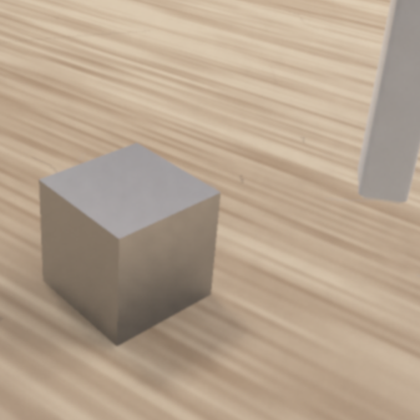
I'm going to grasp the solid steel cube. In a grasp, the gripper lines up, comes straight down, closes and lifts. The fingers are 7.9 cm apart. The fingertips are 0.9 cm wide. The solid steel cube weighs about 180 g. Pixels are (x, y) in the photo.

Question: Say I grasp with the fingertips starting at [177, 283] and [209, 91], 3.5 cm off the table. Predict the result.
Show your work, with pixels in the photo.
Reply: Way in: clear.
Between the pads: nothing. They close 0.6 cm short of it.
Answer: The fingers miss it, and close on air.
